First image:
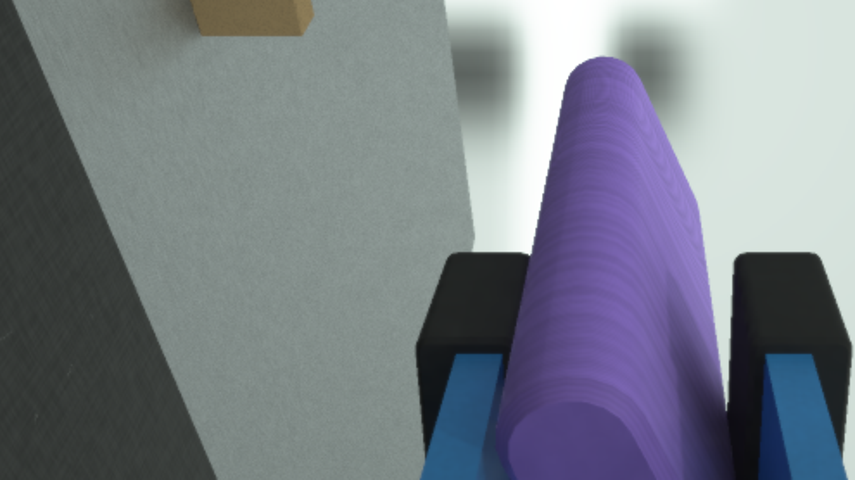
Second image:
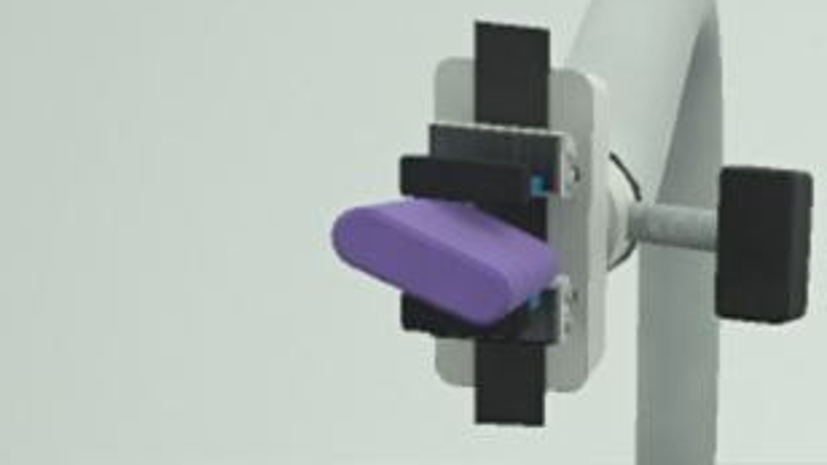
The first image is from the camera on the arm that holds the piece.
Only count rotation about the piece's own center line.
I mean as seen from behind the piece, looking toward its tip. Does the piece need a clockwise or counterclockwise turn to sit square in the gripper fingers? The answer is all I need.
Clockwise

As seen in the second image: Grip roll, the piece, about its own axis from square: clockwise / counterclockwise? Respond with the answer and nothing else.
Clockwise
